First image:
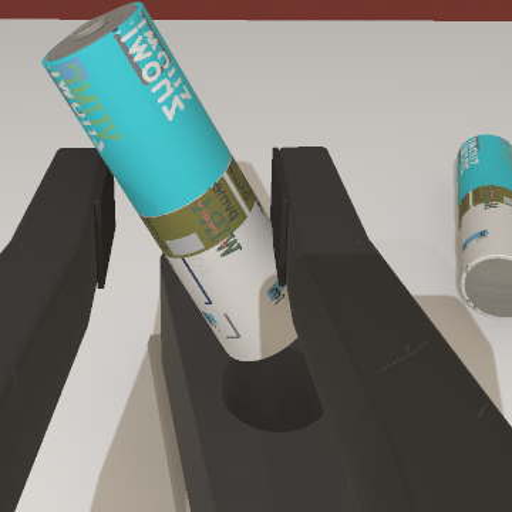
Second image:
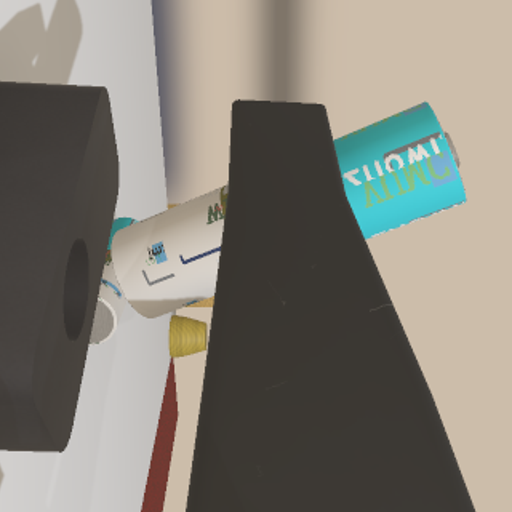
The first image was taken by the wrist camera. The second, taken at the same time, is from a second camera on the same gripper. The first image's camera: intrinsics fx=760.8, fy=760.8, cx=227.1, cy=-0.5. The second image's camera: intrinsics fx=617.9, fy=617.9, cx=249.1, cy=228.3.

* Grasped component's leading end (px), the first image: (269, 320)
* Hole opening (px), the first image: (275, 385)
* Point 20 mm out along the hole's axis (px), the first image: (278, 302)
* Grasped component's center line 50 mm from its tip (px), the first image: (146, 120)
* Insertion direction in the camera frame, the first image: [-0.01, 0.96, 0.29]
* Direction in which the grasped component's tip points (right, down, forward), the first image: [0.48, 0.85, 0.23]
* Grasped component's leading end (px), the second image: (137, 273)
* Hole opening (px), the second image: (77, 289)
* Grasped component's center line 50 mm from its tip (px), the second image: (349, 189)
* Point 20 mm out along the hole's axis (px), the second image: (169, 292)
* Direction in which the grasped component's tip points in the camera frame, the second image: [-0.90, 0.36, 0.25]
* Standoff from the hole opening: 12 mm
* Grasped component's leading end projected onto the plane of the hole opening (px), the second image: (80, 271)
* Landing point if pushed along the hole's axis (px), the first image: (267, 370)
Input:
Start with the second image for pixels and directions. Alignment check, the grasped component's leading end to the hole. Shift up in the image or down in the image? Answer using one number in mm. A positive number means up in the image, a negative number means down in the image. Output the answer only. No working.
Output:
-4
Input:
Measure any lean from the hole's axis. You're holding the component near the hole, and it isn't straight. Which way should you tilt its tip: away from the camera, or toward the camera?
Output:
toward
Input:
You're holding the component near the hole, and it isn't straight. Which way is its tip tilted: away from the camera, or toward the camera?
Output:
away
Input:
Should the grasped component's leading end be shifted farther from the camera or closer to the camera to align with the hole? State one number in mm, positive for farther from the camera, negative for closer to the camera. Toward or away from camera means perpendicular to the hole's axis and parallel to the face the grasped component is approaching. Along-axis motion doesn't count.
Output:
-2
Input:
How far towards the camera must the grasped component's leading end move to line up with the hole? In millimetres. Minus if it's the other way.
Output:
2
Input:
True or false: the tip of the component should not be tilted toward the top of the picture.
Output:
False
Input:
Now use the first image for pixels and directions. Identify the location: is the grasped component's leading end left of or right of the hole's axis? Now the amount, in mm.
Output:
Left, 2 mm
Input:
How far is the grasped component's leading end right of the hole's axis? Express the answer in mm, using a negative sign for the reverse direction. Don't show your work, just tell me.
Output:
-2
